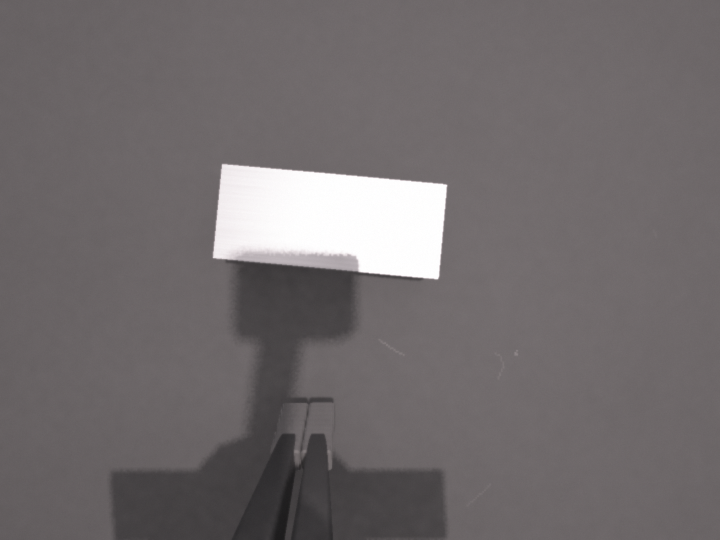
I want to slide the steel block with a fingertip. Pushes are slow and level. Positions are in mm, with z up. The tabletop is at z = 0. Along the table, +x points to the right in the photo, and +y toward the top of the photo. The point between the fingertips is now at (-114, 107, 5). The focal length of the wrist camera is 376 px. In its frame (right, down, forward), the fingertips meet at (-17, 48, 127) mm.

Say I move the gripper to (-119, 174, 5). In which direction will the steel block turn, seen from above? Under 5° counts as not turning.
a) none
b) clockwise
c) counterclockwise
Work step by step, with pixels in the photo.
The push goes from (309, 411) to (296, 212).
In the photo, it goes mostly up.
The center of mass is at (332, 225).
The push's line passes left of the center of mass.
Pushing up, left of the center of mass, turns it clockwise.
Answer: b
